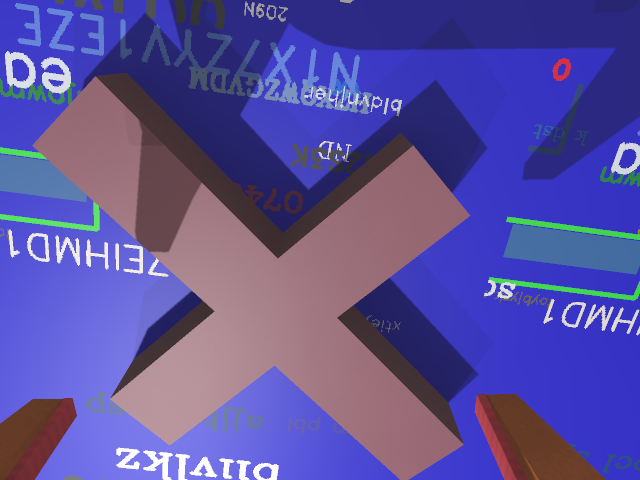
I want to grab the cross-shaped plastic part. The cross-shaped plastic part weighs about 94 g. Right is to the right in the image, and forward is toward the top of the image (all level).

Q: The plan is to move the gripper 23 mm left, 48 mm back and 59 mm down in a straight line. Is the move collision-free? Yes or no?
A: No
